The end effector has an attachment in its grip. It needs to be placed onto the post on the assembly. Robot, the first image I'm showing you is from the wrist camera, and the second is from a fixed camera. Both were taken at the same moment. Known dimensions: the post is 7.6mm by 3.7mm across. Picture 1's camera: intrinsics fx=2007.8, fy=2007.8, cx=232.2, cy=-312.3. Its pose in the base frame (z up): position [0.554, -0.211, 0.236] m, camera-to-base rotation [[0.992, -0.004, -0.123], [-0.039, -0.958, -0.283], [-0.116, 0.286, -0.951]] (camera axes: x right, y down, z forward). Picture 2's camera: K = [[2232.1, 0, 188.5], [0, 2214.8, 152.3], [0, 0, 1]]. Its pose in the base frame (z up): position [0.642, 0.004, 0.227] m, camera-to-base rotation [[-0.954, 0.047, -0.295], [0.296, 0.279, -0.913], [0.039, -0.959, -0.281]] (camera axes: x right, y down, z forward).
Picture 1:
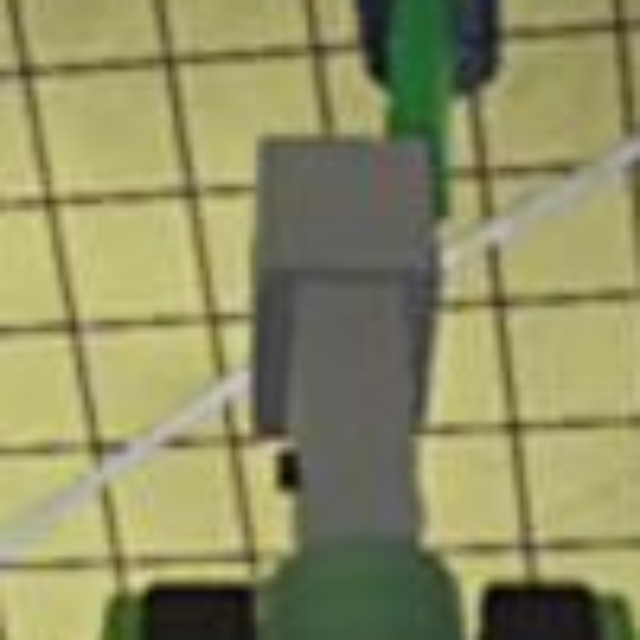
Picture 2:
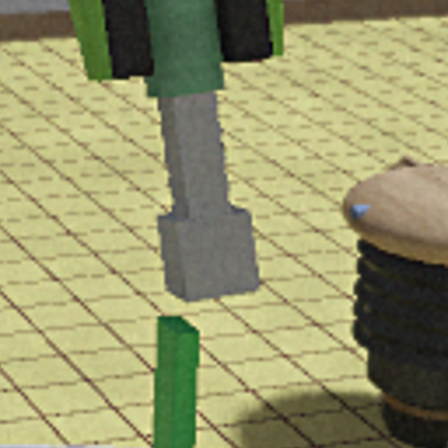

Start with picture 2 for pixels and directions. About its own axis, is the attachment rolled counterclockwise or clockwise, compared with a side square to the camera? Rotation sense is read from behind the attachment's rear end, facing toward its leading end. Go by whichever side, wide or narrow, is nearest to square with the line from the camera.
Counterclockwise

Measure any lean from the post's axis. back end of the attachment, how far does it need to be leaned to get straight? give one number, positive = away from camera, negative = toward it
-12°

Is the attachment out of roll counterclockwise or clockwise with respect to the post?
Clockwise

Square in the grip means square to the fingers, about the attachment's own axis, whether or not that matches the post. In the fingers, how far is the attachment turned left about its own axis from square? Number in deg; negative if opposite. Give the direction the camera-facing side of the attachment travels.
+2

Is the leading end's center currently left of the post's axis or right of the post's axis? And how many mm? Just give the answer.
Right, 4.8 mm

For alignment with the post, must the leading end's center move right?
No

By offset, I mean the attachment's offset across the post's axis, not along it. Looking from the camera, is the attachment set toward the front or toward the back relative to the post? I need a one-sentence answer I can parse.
It is set toward the back.

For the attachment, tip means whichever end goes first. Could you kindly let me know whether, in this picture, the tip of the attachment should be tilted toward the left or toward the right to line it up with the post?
The tip should be tilted toward the left.
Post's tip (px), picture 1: (416, 175)
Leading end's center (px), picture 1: (335, 216)
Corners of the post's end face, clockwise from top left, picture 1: (382, 128), (436, 123), (450, 221), (397, 225)
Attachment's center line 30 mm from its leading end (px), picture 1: (360, 622)
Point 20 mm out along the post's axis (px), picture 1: (407, 349)
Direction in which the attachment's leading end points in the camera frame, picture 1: [0.00, -0.51, 0.86]
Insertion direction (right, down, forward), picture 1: [0.12, -0.29, 0.95]
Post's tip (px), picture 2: (178, 324)
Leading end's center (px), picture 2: (213, 291)
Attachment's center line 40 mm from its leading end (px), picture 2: (176, 18)
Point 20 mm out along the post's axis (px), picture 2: (183, 192)
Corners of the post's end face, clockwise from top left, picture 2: (156, 316), (179, 314), (200, 331), (177, 334)
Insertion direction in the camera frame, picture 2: [-0.04, 0.96, 0.28]
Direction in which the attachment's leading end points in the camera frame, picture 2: [0.13, 0.99, 0.08]
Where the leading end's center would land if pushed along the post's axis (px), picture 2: (211, 320)
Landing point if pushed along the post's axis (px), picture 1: (340, 182)

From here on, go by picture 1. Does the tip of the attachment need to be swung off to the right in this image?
Yes.
